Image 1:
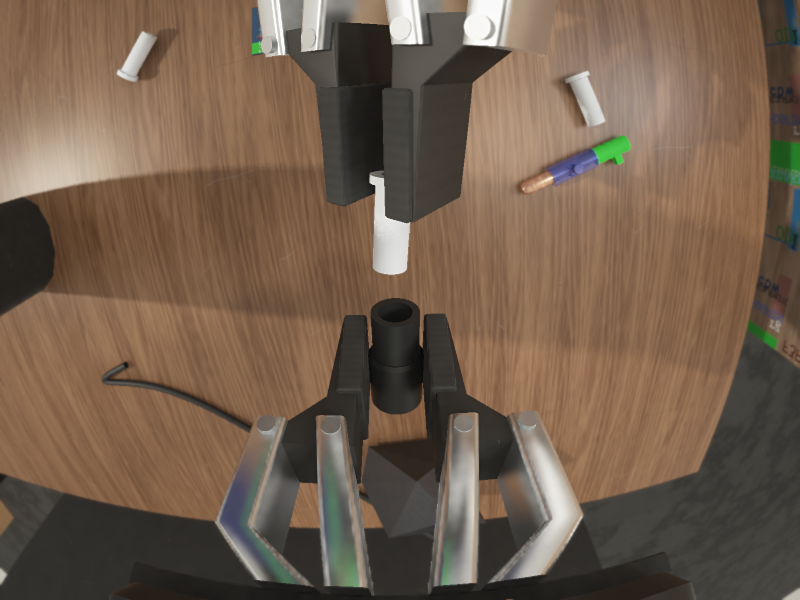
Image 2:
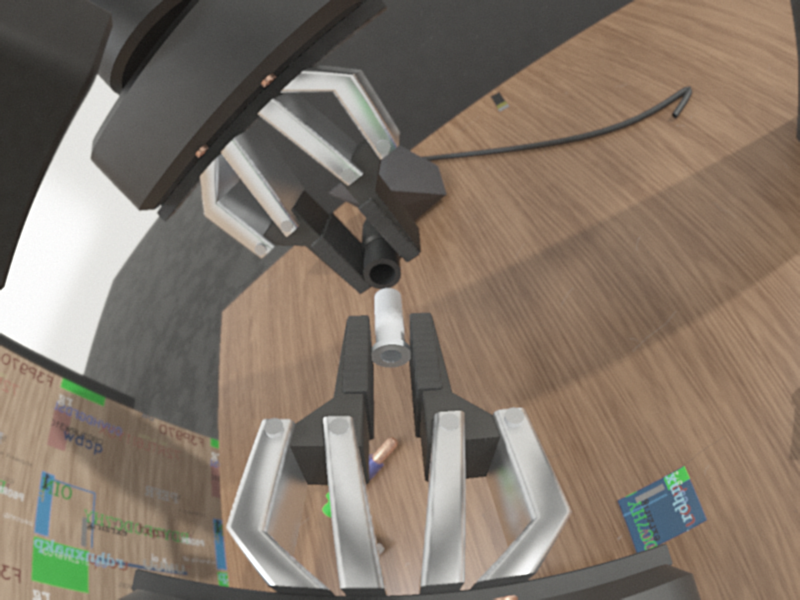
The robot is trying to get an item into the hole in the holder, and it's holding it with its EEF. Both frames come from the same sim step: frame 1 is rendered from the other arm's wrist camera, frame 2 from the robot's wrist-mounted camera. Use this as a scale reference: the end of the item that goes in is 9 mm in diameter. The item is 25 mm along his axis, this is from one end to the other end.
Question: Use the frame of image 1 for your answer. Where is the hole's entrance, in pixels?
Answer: (395, 311)
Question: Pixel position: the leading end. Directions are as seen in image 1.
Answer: (389, 267)
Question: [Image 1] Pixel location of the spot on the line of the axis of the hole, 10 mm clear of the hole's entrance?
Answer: (394, 281)
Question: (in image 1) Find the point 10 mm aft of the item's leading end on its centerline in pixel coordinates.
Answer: (391, 231)
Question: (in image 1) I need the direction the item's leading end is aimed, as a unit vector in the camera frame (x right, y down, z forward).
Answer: [-0.06, 0.88, 0.47]
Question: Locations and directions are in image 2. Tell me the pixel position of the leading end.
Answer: (388, 297)
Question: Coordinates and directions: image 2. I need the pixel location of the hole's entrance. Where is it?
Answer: (382, 274)
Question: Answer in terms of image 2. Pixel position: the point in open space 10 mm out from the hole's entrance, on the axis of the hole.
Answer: (382, 291)
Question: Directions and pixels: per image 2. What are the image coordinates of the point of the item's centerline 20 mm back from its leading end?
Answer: (390, 344)
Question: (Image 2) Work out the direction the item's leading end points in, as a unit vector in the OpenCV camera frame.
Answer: [-0.06, -0.72, 0.69]
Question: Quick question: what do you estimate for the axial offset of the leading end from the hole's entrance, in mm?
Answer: 14 mm
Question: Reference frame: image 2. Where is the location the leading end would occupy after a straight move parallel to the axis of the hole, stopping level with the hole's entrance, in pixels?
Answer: (387, 274)
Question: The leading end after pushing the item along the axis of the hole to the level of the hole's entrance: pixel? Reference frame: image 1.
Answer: (390, 309)
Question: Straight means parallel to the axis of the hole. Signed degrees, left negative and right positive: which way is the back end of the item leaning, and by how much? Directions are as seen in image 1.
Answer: +4°
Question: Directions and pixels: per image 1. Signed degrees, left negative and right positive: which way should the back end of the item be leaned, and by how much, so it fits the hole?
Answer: -4°
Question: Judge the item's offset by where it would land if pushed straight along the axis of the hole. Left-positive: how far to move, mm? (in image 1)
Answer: -1 mm
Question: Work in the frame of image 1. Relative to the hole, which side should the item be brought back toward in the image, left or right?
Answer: Right
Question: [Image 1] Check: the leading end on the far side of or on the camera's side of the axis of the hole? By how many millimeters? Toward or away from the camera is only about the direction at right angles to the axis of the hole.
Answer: Far side, 1 mm
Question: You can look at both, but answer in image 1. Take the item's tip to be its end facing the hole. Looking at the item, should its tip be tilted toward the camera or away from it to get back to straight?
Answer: away
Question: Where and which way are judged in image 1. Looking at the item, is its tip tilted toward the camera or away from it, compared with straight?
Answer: toward
